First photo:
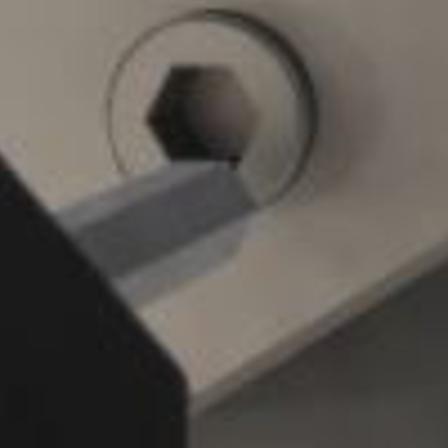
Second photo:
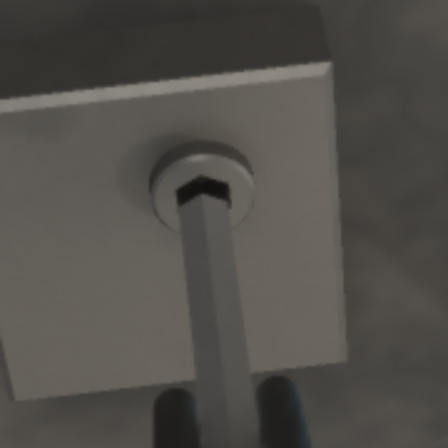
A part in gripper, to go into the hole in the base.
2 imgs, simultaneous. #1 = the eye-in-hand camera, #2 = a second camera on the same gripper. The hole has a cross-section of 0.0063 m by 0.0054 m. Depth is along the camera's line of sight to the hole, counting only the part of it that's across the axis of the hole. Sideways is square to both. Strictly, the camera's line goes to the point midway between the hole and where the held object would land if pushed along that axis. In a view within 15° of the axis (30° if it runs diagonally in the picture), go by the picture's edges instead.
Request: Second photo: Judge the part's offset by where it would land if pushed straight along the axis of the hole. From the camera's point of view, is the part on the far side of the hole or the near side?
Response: The near side
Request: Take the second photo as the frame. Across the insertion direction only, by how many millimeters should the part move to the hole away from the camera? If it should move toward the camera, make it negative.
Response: +4 mm
